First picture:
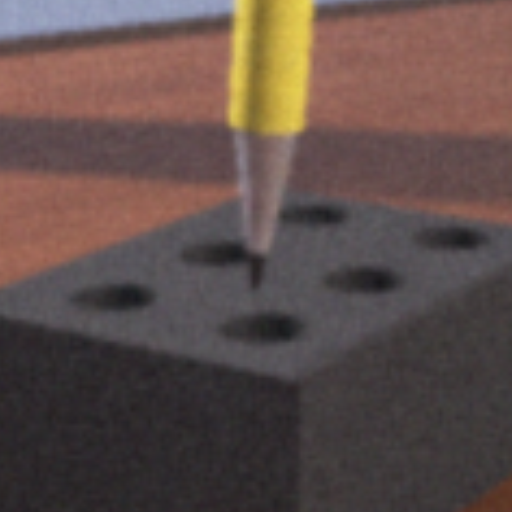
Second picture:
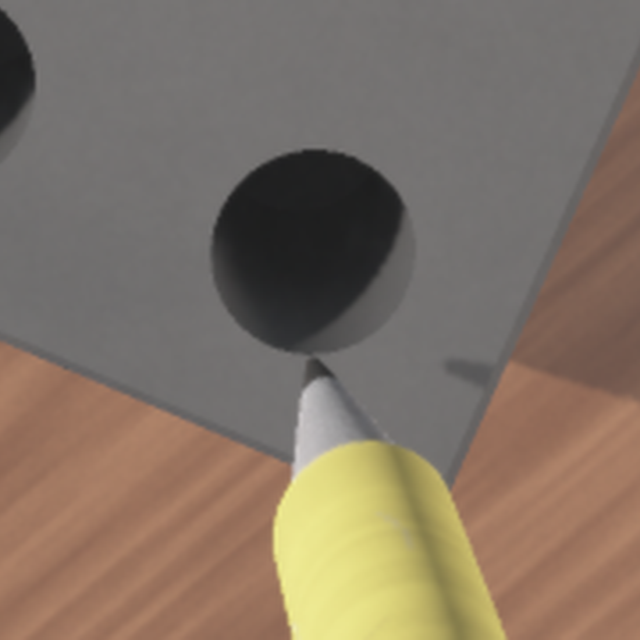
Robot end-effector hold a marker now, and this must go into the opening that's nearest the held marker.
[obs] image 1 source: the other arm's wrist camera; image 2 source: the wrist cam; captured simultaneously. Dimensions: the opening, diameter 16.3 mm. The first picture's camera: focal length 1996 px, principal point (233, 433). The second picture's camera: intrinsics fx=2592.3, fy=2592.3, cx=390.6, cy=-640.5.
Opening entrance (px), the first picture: (263, 328)
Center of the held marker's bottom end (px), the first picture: (255, 290)
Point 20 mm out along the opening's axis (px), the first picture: (262, 215)
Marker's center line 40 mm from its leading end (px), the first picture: (271, 53)
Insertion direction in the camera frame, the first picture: [0.02, 0.93, 0.36]
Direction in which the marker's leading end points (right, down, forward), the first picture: [-0.06, 0.92, 0.38]
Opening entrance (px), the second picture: (313, 252)
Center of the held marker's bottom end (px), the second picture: (313, 364)
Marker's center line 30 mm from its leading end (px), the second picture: (368, 544)
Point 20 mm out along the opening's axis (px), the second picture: (323, 347)
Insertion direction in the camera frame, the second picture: [-0.07, 0.00, 1.00]
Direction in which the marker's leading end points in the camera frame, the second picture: [-0.15, 0.00, 0.99]
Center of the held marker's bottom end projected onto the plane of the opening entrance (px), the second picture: (309, 323)
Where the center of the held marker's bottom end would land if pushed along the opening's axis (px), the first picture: (256, 338)
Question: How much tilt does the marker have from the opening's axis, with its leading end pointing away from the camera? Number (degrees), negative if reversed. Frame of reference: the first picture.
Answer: 1
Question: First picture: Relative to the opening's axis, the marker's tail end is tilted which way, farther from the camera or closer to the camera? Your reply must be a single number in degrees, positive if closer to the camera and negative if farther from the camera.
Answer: 1
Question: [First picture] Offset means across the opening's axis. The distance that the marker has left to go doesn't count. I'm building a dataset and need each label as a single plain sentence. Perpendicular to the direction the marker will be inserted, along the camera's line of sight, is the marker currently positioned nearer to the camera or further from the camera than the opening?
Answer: It is positioned nearer to the camera.
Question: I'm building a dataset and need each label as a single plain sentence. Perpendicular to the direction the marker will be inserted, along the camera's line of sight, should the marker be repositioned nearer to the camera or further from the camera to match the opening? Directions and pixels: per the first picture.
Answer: It should be repositioned further from the camera.
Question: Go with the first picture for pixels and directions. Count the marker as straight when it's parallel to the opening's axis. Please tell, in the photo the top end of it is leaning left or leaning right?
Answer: right
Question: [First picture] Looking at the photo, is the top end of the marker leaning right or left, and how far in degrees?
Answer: Right, 5°
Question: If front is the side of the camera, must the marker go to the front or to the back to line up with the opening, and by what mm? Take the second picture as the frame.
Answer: To the front, 5.6 mm.
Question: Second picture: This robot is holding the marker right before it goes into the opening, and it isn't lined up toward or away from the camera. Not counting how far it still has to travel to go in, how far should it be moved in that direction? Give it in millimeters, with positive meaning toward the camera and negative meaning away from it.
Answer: +5.6 mm
